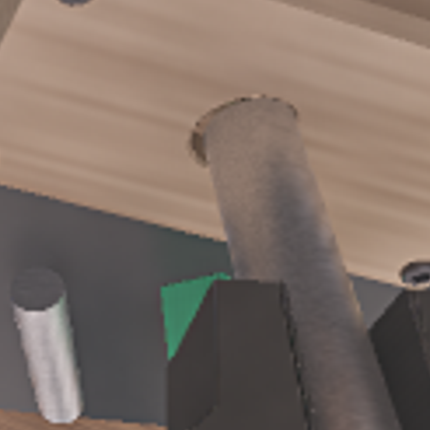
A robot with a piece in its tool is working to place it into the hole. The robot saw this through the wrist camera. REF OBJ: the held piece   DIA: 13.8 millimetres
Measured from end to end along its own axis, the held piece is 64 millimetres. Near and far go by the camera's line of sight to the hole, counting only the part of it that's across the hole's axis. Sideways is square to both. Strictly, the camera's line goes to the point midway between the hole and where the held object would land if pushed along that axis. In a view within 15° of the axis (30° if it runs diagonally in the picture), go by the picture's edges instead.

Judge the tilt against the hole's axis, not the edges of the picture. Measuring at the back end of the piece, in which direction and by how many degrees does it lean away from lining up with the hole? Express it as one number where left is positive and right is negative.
-3°
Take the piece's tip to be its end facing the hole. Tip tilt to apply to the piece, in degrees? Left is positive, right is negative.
-3°
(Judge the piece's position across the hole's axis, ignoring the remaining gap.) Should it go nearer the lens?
No
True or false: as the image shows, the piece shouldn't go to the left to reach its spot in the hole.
False
